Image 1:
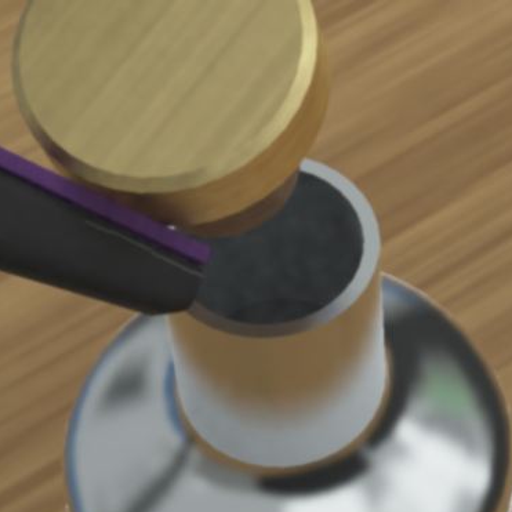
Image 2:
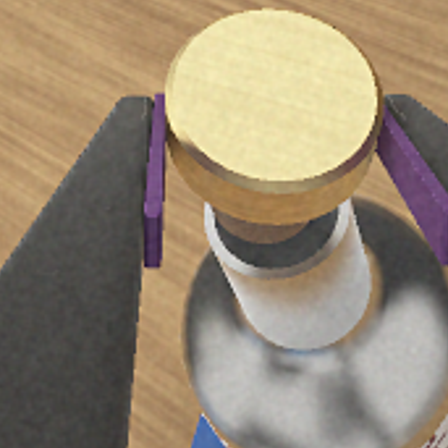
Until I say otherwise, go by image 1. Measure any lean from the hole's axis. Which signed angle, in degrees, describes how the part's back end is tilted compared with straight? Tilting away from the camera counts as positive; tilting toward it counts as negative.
-12°

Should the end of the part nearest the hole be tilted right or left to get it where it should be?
left

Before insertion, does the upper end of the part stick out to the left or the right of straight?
left

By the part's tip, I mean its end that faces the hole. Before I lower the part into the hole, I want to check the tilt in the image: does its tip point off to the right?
Yes

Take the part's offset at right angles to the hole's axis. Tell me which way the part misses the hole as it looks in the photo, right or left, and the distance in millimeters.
Left, 3.5 millimeters

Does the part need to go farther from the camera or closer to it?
Closer to the camera, by 1.6 mm.

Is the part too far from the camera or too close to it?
Too far from the camera, by 1.6 mm.

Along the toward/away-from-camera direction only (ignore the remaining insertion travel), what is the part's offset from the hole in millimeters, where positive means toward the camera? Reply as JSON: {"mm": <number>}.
{"mm": -1.6}
